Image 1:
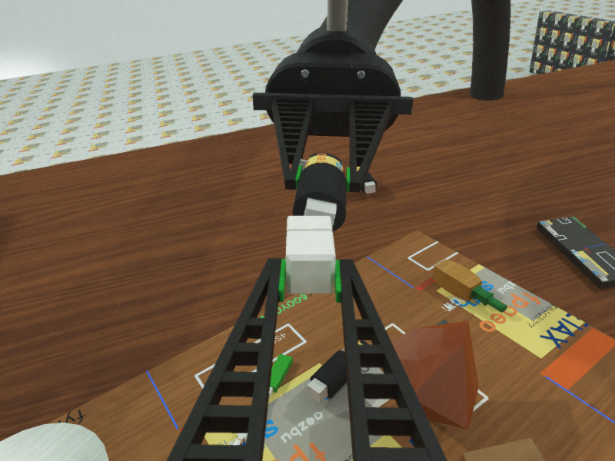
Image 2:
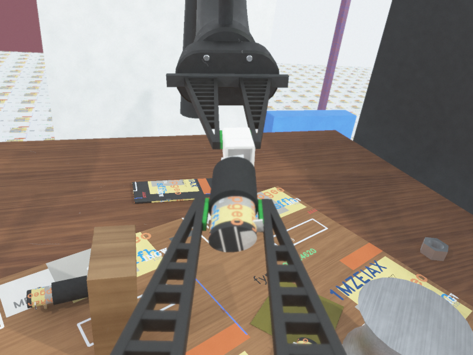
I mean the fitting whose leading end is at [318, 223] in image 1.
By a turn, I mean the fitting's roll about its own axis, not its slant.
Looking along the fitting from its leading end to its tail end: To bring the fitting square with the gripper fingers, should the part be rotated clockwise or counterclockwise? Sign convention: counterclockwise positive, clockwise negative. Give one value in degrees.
10.4
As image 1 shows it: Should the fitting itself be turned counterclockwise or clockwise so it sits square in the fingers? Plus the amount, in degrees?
10.4° counterclockwise
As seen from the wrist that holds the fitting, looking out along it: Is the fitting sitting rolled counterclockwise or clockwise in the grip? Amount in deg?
10.4° counterclockwise
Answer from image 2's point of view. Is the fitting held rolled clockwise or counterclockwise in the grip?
counterclockwise
